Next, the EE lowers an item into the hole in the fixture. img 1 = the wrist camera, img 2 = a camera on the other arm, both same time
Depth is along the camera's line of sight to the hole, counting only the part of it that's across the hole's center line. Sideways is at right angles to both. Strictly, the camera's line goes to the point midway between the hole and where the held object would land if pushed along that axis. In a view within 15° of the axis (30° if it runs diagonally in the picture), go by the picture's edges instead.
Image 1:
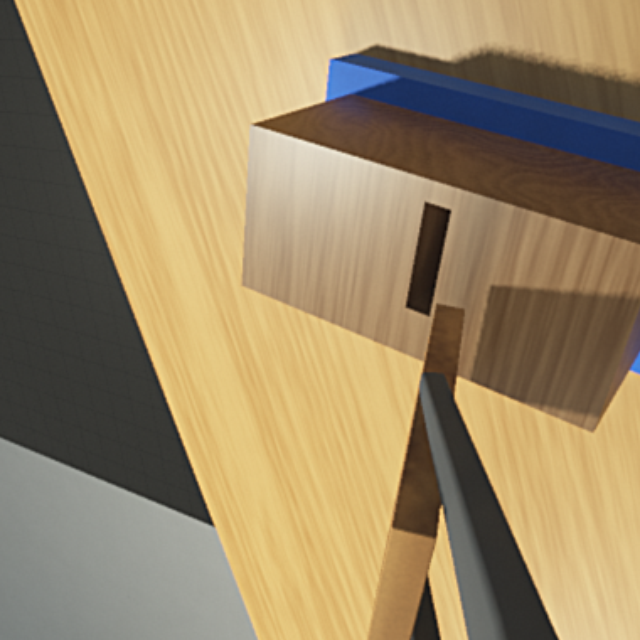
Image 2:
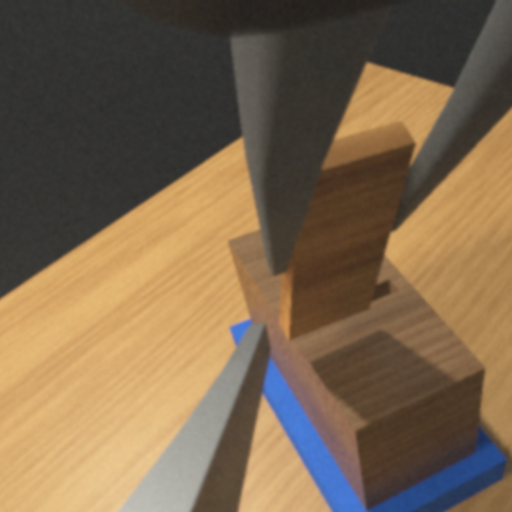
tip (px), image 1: (438, 358)
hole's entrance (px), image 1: (427, 261)
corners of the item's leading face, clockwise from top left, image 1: (436, 302), (465, 308), (441, 409), (414, 404)
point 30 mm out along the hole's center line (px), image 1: (361, 308)
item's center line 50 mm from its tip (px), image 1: (414, 502)
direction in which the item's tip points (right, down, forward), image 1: [0.21, -0.47, 0.85]
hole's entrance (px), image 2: (358, 299)
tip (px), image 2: (325, 316)
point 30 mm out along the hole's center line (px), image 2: (351, 225)
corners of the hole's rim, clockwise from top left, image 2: (317, 308), (389, 279), (399, 290), (326, 320)
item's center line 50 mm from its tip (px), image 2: (341, 215)
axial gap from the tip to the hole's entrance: 10.4 mm
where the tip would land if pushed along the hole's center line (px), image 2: (329, 339)
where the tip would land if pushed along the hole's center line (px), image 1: (457, 340)
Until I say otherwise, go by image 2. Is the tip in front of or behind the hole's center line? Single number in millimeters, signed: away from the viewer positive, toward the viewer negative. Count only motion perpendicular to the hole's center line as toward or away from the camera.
-16.8
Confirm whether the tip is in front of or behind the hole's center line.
in front
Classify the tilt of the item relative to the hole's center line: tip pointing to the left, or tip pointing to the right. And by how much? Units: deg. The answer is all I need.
left, 9 degrees
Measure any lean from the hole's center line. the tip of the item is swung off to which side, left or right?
left
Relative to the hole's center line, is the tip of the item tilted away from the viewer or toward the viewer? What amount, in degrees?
away, 18 degrees
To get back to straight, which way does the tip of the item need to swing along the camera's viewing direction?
Toward the camera
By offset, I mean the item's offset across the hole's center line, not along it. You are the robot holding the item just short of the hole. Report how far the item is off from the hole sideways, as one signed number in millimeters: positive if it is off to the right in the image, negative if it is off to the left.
-11.3 mm
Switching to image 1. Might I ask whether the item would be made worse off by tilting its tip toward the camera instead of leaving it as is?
No
